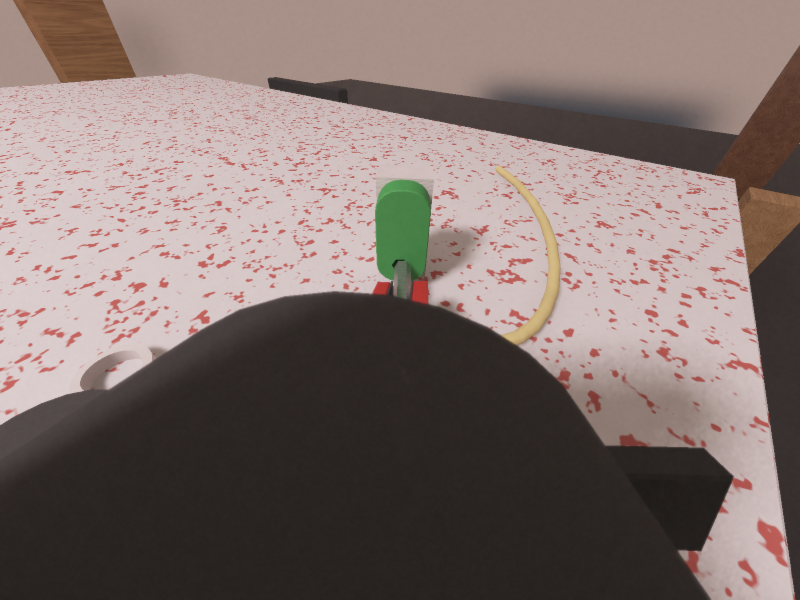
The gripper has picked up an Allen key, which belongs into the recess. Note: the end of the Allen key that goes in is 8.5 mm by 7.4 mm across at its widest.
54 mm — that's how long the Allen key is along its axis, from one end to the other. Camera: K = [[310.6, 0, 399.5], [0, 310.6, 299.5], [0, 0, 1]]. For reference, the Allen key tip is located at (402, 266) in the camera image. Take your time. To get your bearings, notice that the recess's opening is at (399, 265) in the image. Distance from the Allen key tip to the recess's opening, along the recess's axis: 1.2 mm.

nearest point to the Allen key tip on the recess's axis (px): (399, 266)
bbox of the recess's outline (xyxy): [392, 259, 407, 271]
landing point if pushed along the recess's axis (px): (402, 264)

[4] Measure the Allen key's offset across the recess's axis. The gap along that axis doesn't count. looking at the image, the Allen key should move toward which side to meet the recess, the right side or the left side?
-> the left side

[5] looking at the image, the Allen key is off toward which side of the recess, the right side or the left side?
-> the right side
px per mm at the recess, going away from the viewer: 1.6

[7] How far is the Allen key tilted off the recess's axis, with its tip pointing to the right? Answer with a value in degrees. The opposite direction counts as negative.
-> -2

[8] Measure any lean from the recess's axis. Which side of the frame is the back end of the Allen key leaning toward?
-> Right
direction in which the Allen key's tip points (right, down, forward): [0.02, -0.66, 0.75]
